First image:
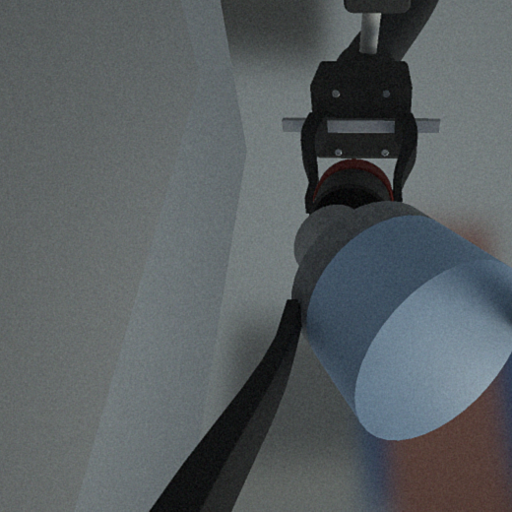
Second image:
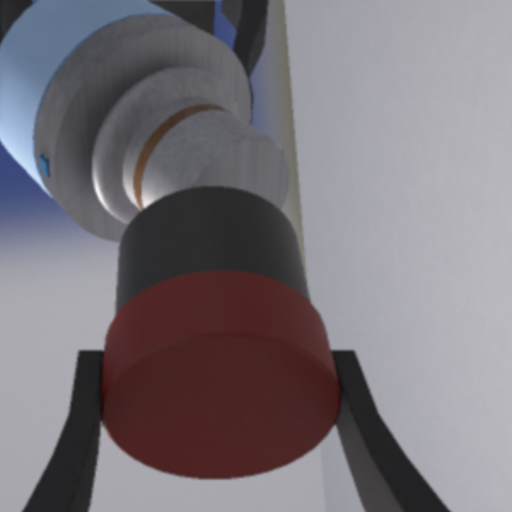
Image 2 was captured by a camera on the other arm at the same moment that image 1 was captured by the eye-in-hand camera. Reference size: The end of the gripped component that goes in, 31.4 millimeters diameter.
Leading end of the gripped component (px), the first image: (329, 239)
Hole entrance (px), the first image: (350, 224)
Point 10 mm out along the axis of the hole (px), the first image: (348, 233)
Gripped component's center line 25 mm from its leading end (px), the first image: (360, 269)
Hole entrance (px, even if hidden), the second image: (208, 258)
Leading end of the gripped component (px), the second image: (237, 202)
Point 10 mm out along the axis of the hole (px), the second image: (205, 226)
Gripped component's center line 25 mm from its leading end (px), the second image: (175, 155)
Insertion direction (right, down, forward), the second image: [0.00, 0.65, -0.76]
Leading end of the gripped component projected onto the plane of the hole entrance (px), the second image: (244, 256)
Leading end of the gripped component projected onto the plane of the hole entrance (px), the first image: (333, 222)
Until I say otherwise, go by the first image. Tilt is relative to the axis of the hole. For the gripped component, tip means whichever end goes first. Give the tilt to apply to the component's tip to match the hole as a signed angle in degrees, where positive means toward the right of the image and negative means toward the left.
+32°
